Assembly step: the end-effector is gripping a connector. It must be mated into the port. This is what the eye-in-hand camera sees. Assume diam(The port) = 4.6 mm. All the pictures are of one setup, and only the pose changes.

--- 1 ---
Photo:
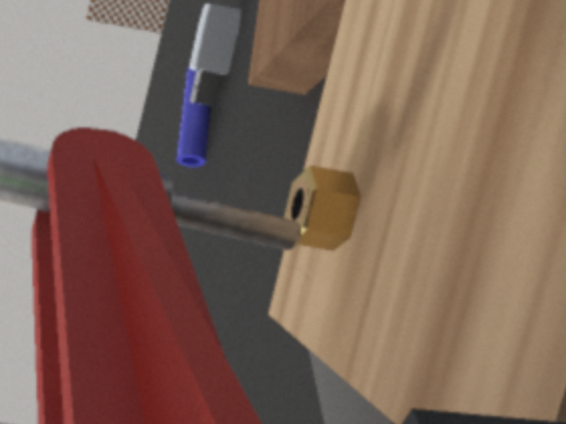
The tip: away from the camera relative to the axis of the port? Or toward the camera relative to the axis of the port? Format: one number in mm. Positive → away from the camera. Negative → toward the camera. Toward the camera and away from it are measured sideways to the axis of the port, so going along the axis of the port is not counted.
-6
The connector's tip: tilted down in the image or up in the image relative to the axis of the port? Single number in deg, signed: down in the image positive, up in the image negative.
3
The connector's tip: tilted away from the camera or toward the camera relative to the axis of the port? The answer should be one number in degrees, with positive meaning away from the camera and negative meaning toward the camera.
-1

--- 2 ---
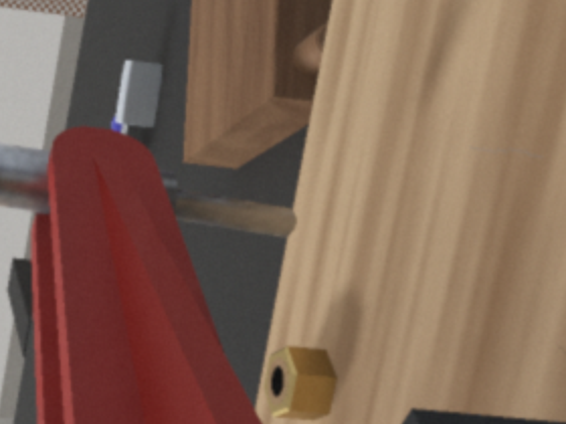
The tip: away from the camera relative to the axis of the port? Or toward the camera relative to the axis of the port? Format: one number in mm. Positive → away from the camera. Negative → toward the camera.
-10
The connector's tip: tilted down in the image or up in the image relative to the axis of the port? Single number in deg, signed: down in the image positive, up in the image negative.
3
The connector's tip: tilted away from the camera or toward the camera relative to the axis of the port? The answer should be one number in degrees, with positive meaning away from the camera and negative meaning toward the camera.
3

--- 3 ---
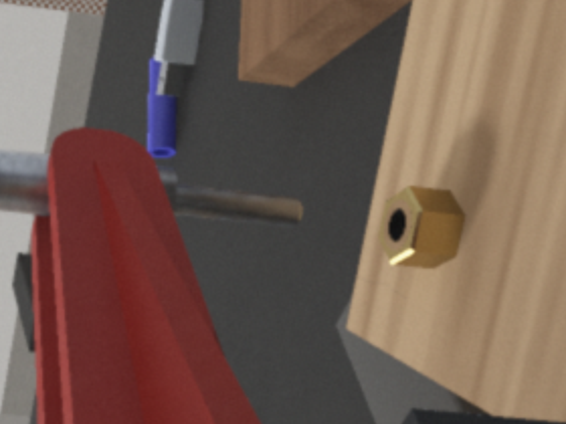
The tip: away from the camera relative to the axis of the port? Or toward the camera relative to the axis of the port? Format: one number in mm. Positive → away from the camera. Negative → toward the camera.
0
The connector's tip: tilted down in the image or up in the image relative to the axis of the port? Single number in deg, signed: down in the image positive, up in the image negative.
0
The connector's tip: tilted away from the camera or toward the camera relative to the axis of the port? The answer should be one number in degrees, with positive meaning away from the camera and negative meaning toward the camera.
0

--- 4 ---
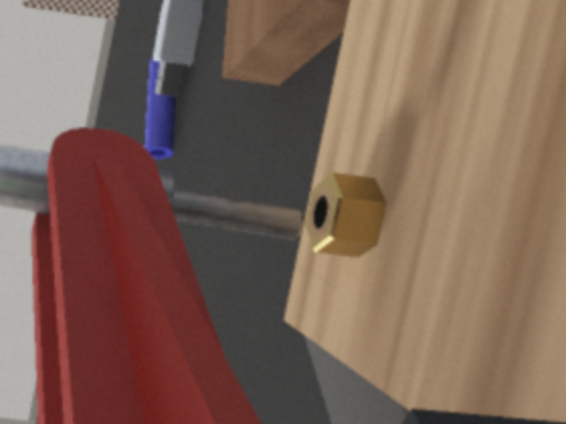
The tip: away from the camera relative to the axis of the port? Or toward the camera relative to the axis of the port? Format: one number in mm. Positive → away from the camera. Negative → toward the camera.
-3
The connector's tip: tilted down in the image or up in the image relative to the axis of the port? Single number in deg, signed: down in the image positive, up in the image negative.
2
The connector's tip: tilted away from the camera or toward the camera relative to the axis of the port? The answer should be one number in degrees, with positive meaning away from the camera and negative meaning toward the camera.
-4

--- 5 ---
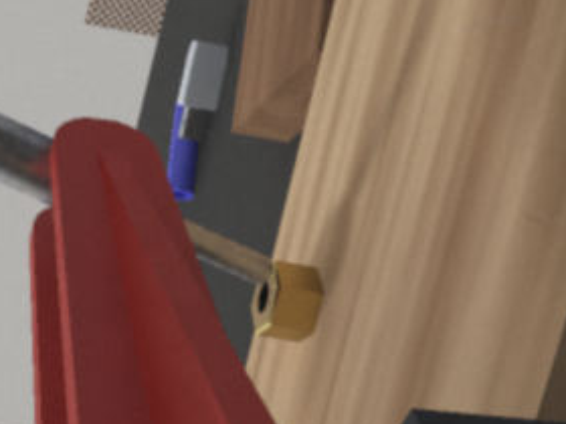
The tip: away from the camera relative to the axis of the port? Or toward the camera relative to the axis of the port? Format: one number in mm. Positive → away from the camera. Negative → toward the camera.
-2
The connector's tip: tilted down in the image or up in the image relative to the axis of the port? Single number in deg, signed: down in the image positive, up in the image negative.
13
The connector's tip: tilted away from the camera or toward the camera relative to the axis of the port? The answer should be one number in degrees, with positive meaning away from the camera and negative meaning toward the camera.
12

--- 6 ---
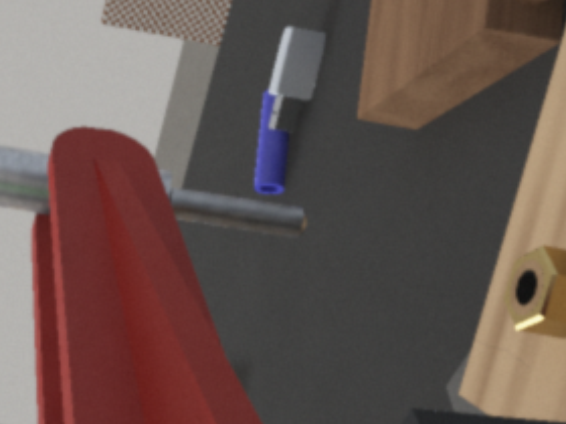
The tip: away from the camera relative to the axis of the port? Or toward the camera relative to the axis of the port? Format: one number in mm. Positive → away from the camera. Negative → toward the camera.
7
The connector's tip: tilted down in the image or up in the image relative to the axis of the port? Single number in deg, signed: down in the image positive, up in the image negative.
-2
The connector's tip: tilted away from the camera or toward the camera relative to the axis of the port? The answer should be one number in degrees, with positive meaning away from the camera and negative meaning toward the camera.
-3

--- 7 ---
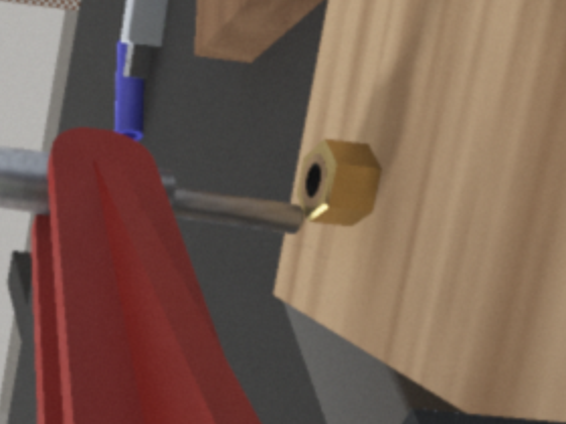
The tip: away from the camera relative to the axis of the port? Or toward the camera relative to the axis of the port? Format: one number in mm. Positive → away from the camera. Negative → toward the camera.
2
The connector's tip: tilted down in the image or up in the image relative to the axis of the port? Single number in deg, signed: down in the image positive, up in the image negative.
2
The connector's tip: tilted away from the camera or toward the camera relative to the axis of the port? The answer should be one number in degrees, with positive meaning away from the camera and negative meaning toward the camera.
-4

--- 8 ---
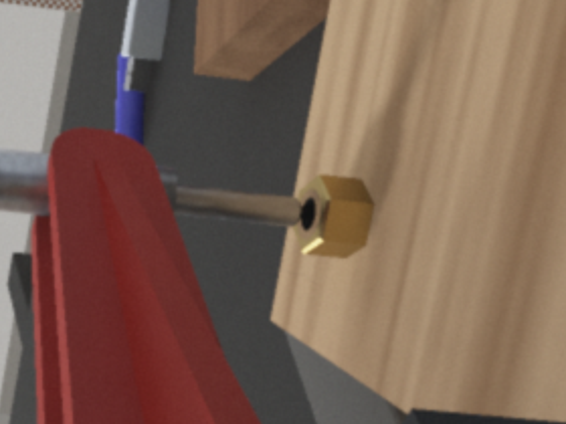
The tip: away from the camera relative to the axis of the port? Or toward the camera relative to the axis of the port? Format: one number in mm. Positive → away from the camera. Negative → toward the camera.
0
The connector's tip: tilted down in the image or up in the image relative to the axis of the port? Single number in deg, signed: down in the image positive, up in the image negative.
0
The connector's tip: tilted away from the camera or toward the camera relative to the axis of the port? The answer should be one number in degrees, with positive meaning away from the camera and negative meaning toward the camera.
0
